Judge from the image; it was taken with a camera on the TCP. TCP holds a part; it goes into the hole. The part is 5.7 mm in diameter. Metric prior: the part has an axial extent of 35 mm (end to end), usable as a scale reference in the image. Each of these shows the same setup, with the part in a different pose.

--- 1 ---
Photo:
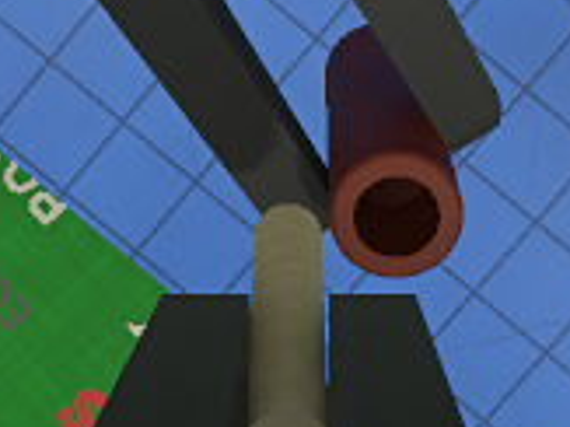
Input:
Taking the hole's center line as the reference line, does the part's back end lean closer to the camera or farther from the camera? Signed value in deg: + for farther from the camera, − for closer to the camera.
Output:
1.5
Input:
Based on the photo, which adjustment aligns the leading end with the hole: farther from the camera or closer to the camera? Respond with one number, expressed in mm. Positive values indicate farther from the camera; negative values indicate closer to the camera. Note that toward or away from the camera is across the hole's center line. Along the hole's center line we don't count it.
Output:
1.1

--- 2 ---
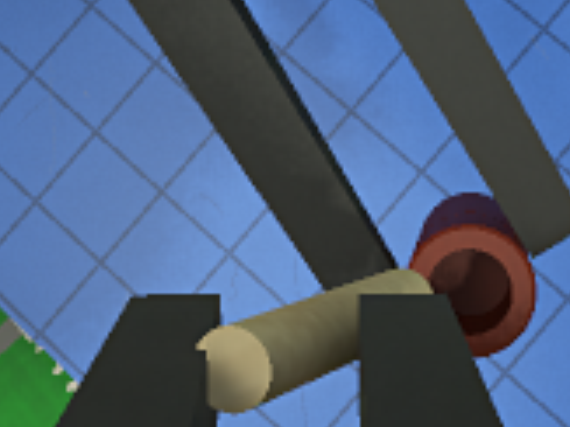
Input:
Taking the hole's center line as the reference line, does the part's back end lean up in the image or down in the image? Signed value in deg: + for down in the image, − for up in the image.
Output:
0.3
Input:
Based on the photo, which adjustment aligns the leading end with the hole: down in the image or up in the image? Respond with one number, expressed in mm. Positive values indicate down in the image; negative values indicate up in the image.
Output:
0.2

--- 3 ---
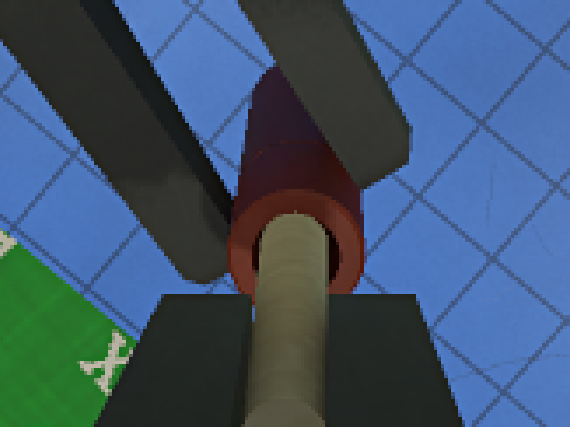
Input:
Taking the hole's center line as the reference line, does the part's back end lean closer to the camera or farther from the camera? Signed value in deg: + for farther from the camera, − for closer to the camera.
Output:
0.0
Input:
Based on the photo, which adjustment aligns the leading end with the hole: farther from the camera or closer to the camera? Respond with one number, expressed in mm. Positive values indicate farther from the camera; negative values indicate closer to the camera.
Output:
1.5

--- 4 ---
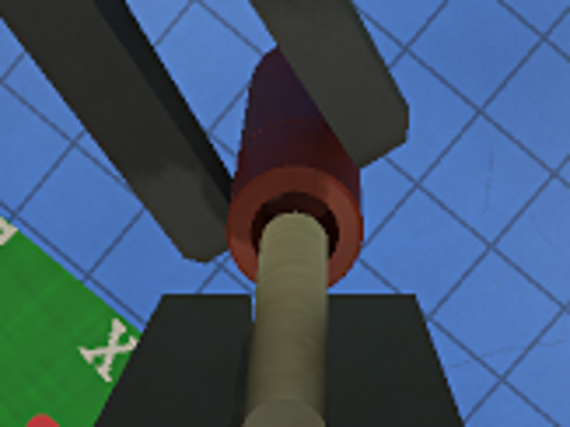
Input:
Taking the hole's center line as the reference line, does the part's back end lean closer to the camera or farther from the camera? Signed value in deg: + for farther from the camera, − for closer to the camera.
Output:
0.0
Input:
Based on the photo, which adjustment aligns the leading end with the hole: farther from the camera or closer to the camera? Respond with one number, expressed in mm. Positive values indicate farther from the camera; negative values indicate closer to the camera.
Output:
0.0

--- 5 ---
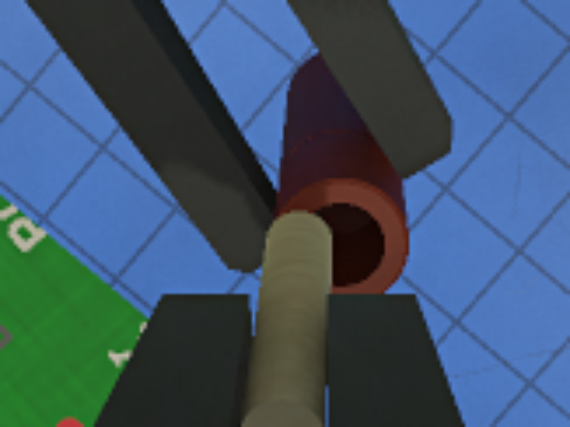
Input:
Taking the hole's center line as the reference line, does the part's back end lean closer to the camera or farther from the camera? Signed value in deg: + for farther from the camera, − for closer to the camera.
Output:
0.2
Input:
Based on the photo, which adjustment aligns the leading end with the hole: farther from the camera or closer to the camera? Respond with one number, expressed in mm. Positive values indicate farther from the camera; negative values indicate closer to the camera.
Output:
1.1

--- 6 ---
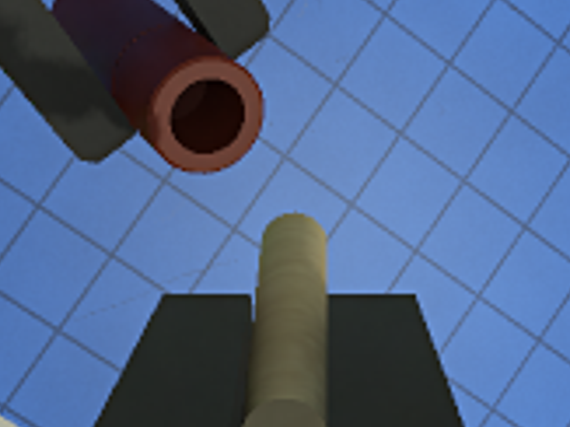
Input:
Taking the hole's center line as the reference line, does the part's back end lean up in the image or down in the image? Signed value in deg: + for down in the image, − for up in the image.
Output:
0.3
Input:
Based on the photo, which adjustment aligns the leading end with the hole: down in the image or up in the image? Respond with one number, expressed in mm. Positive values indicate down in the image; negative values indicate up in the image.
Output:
-4.7
